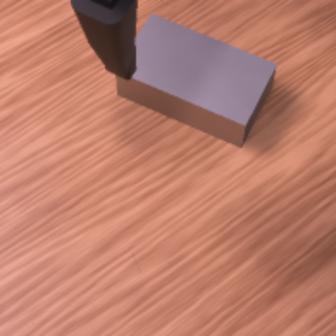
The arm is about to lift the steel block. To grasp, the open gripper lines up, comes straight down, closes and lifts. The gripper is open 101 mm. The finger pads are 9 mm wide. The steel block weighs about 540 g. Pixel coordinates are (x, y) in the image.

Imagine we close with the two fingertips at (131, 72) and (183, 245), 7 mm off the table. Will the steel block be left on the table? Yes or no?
Yes
